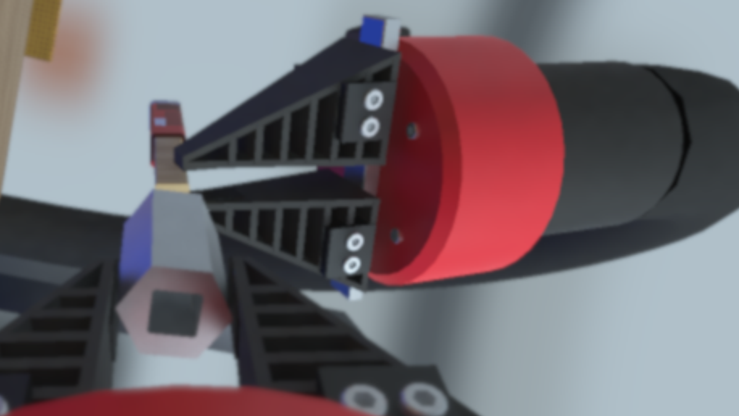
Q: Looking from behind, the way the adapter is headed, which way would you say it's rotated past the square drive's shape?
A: Clockwise.
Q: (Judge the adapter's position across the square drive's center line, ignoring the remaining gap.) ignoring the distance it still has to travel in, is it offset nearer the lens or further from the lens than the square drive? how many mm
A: nearer the lens, 3.0 mm
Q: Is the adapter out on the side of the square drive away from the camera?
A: No
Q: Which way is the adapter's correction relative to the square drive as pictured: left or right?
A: Right
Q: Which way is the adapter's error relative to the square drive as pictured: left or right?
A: Left
